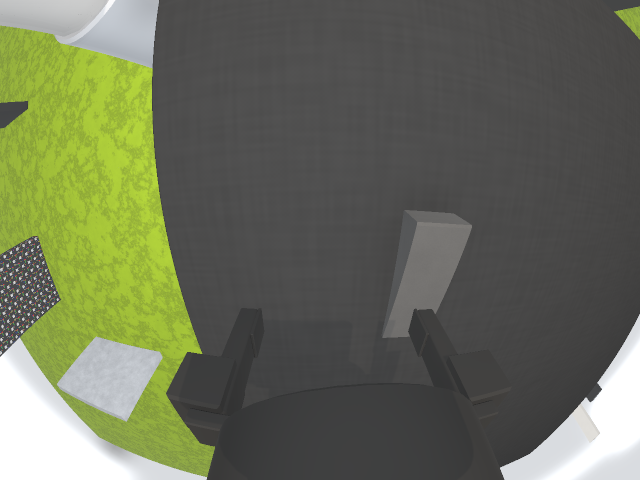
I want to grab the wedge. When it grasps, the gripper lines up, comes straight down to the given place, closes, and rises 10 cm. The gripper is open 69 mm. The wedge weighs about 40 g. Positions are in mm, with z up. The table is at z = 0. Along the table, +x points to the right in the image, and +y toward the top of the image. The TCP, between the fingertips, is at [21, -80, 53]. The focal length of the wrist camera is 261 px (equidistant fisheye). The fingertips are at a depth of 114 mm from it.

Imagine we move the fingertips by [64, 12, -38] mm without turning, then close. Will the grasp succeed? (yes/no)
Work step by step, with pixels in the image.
Open fingertips: [387, 260] and [485, 260]
Their height above the table: 15 mm
Way in: clear.
The fingers overlap it by 5 mm from their tips.
Width at the pads: 34 mm
Once gripped, the pads press on it head-on.
Weight: about 40 g
Center of mass: [424, 270], 10 mm horizontally from the middle of where it's gripped
The pads can hold that.
Answer: yes
